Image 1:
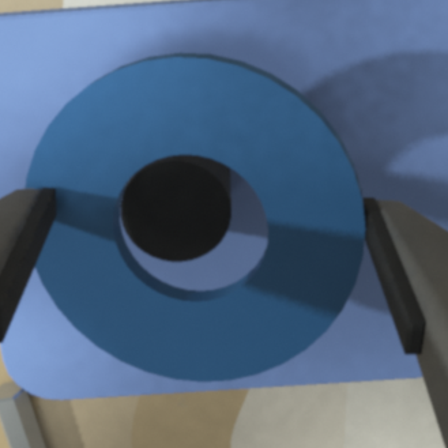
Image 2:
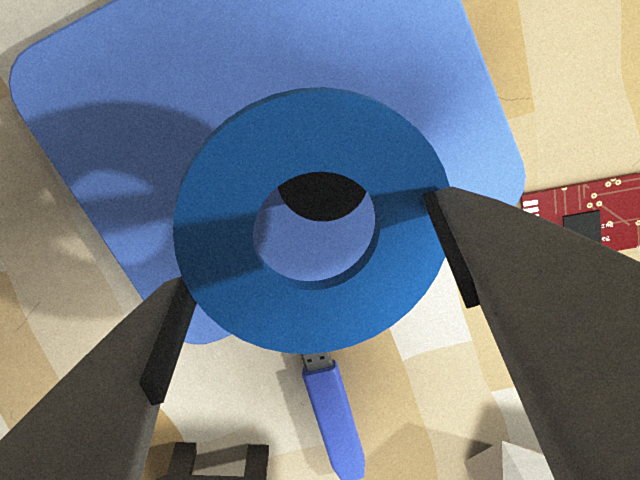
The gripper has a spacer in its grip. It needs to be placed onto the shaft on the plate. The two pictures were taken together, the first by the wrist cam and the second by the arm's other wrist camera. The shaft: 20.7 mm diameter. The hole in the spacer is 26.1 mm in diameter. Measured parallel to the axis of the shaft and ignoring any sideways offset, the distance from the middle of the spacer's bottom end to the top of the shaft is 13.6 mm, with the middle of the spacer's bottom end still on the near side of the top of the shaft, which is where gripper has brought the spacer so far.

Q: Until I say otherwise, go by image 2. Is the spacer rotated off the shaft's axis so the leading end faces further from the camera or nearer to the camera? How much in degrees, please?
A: 0°
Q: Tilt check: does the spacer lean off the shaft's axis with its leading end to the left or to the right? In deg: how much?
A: 9° left
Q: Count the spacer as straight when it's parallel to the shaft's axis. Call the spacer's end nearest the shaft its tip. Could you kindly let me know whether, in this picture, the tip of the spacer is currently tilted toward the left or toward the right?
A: The tip is tilted toward the left.
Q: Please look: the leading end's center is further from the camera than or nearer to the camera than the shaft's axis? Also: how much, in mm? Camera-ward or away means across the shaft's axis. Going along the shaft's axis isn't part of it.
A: 5.7 mm further
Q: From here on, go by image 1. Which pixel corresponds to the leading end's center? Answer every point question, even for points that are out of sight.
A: [194, 220]
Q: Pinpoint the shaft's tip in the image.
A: [175, 212]
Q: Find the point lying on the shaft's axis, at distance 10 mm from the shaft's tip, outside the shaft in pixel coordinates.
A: [173, 235]
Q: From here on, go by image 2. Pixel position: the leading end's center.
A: [314, 225]
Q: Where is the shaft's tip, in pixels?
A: [322, 178]
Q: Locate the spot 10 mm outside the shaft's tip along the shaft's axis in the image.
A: [323, 193]
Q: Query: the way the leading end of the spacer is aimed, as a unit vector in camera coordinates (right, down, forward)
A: [-0.17, -0.40, 0.90]
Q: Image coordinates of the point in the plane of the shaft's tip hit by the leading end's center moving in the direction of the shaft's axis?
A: [314, 202]
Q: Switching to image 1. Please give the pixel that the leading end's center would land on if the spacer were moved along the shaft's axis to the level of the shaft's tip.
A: [196, 190]
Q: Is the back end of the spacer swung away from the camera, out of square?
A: No
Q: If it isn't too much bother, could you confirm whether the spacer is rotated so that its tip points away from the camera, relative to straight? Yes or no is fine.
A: Yes
